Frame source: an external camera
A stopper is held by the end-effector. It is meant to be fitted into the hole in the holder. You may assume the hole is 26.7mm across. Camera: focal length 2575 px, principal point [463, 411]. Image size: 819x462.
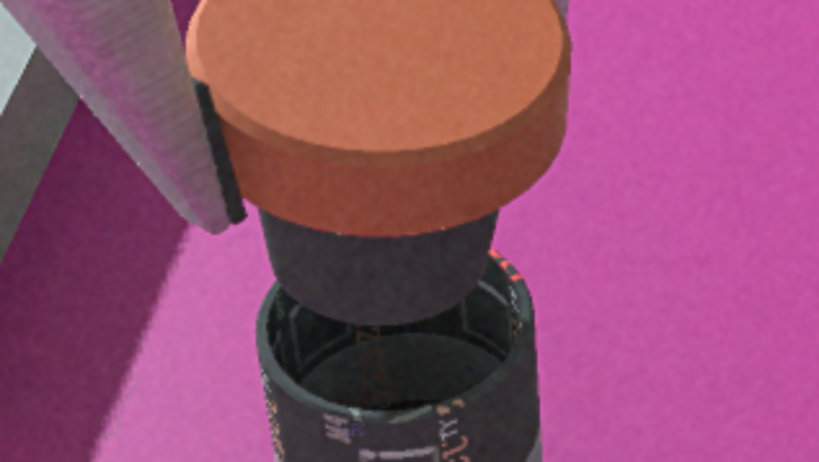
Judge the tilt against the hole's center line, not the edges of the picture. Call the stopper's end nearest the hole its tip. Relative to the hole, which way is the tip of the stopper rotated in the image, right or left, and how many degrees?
Left, 5 degrees

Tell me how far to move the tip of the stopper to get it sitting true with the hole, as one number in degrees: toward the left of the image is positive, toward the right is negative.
-5°

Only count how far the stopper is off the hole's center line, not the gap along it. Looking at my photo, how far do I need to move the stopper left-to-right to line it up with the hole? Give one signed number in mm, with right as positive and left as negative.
+0.8 mm

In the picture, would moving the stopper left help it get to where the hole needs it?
No

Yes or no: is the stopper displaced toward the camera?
No
